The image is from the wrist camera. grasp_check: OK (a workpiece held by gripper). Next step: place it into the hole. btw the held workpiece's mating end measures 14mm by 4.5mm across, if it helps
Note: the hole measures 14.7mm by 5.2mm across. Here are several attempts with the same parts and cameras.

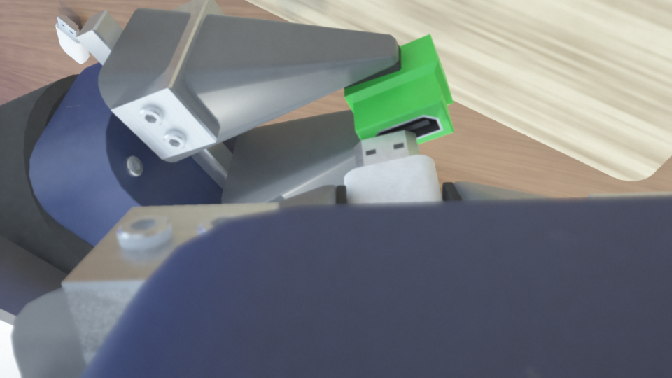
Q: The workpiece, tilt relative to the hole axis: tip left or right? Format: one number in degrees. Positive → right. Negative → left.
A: 0
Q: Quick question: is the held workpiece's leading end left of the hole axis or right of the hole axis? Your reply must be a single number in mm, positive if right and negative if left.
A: -4.8
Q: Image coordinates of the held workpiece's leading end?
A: (384, 140)

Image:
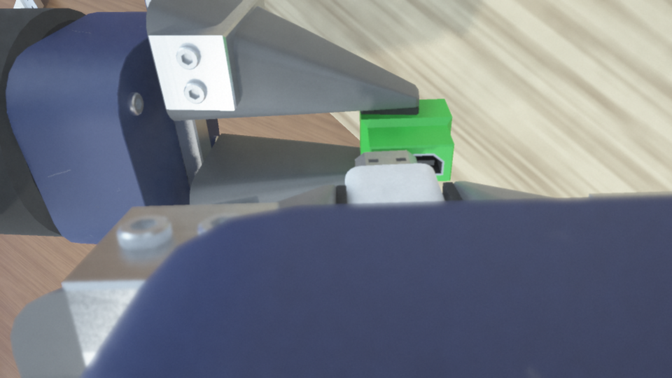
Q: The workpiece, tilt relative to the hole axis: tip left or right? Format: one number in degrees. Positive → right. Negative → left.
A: -2
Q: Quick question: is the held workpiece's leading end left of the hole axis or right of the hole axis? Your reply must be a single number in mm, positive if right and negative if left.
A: -5.7
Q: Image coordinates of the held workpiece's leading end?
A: (385, 159)

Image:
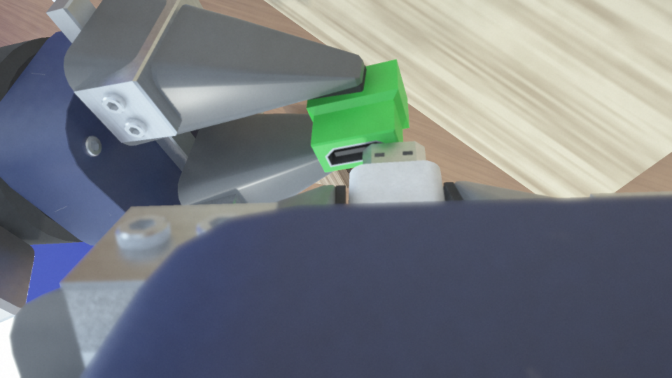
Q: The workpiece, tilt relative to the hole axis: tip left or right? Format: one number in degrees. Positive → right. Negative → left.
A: 0
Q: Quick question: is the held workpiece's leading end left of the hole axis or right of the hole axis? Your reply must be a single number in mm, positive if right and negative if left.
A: 8.2
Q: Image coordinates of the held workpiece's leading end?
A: (393, 149)
